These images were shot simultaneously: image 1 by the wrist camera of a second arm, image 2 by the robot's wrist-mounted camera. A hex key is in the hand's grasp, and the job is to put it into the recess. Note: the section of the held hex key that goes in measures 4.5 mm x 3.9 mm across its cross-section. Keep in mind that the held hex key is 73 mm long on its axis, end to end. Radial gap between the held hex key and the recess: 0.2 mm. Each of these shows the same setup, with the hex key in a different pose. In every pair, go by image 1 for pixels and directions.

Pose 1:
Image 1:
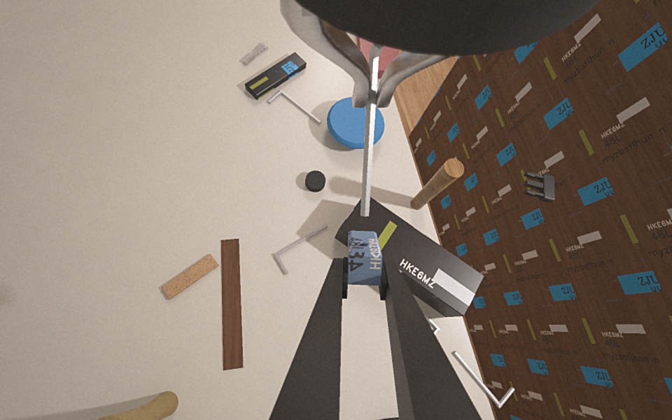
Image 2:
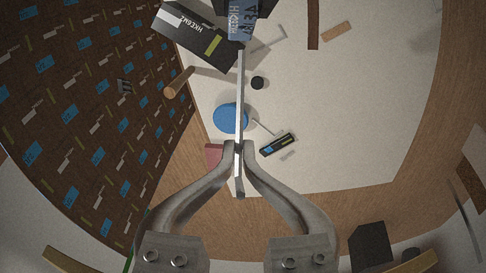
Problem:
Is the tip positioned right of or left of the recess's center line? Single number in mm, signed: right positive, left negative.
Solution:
0
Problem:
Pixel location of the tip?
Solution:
(364, 215)
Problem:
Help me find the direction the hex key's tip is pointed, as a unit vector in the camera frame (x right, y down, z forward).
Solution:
[-0.03, 0.96, 0.27]

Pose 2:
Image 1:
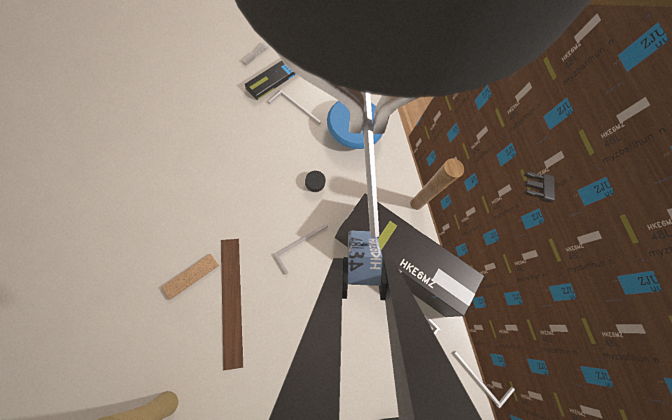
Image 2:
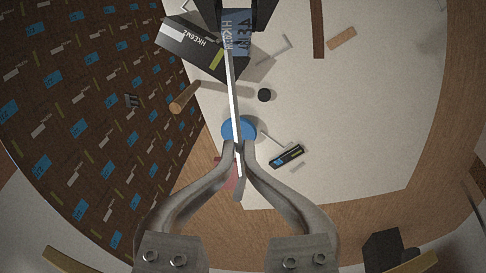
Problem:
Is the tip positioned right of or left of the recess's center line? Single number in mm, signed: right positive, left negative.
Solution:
5
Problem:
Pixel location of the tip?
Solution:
(374, 236)
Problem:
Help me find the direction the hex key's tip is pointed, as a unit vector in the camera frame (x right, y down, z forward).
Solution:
[0.08, 0.98, 0.17]

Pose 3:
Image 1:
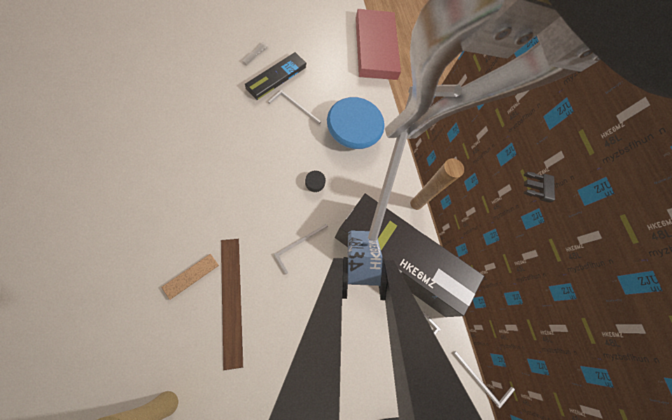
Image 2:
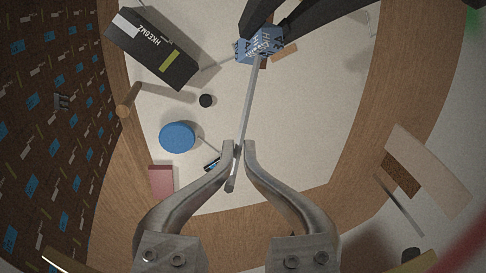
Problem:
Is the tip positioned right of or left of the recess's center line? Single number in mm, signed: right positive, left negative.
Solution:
4
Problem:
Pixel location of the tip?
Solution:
(372, 239)
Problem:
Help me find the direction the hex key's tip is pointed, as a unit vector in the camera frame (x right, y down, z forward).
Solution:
[-0.25, 0.95, 0.20]
